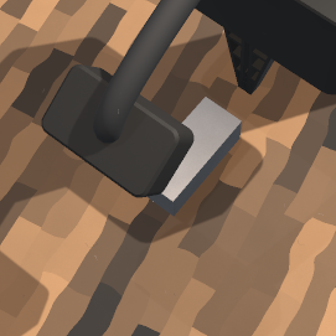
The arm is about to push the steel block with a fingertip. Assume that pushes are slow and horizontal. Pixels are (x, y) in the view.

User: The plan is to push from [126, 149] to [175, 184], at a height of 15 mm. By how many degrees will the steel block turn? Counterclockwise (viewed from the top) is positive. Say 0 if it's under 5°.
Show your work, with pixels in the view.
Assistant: In the view, it goes mostly right.
The center of mass is at [189, 156].
The push's line passes below the center of mass.
Pushing right, below the center of mass, turns it counterclockwise.
Answer: 34
